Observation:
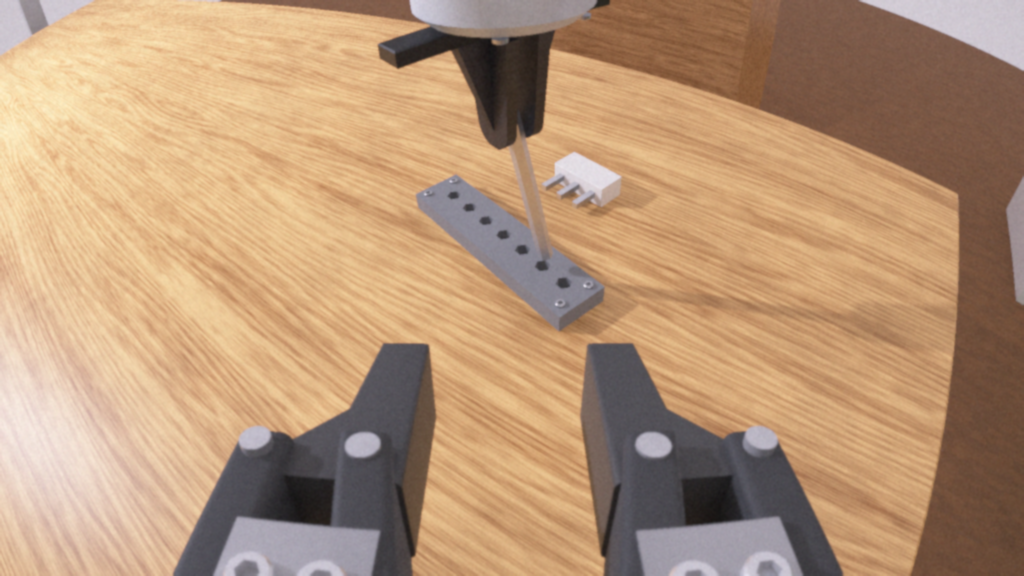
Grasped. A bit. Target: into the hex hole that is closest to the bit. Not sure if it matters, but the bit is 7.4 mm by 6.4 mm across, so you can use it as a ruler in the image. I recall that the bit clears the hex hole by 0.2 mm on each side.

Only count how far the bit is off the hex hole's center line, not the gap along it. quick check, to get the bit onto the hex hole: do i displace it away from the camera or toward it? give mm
away from the camera, 2 mm

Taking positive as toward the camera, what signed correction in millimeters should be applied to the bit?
-2 mm

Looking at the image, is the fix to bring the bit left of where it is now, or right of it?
The fix is to bring it left.

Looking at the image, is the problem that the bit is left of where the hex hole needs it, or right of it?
It's right of it.

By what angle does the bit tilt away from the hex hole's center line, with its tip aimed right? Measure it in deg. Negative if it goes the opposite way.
9

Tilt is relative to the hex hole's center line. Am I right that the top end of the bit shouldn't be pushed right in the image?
No

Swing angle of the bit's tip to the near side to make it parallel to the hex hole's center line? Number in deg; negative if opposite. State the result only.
6

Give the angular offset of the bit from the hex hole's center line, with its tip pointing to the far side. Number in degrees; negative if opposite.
6

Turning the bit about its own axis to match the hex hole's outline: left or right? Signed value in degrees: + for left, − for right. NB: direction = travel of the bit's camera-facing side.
-1
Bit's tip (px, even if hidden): x=545, y=255
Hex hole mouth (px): x=542, y=265
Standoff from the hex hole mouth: 0.008 m
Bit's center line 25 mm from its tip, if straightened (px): x=545, y=214
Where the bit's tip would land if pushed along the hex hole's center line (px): x=545, y=268
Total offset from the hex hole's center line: 0.002 m
